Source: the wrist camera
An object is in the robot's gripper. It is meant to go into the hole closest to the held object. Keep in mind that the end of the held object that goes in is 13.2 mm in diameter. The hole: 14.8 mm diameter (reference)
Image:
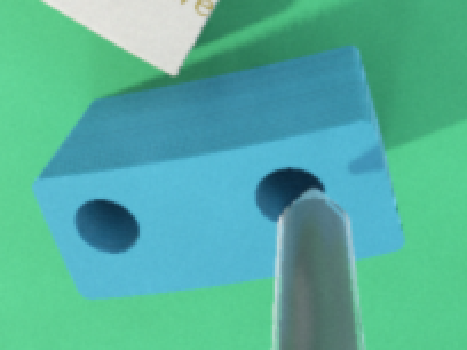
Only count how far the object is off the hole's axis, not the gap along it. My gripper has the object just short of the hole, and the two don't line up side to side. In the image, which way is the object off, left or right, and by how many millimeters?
Right, 4.5 mm

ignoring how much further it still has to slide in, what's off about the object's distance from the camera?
it's too close

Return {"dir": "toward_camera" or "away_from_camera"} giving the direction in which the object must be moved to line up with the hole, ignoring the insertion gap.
{"dir": "away_from_camera"}

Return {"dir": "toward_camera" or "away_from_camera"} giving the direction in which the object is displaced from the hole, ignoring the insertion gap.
{"dir": "toward_camera"}
